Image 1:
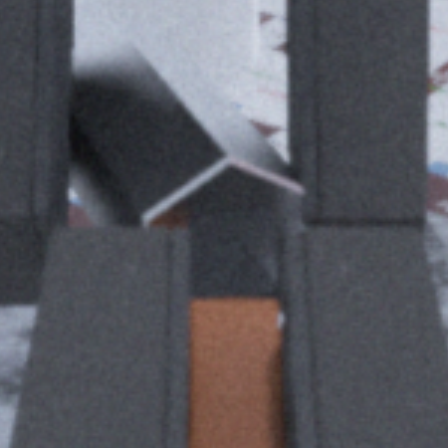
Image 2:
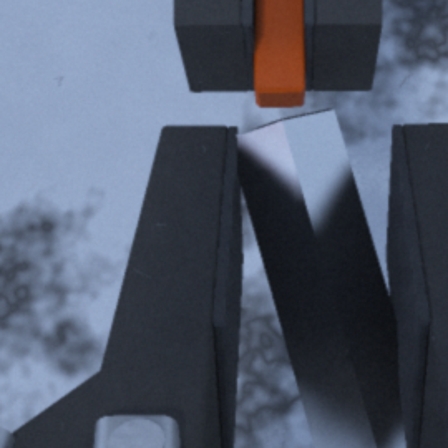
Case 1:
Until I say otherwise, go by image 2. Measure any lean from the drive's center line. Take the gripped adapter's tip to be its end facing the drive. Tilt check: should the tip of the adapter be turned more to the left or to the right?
right
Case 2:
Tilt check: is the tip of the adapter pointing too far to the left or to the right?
left
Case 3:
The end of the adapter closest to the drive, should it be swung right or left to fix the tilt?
It should be swung right.
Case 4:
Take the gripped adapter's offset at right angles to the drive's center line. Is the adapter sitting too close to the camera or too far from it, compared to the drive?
Too close
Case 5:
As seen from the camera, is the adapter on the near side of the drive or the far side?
near
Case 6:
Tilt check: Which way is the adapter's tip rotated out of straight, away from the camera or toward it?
The tip is rotated 13° toward the camera.
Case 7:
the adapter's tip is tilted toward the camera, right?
yes
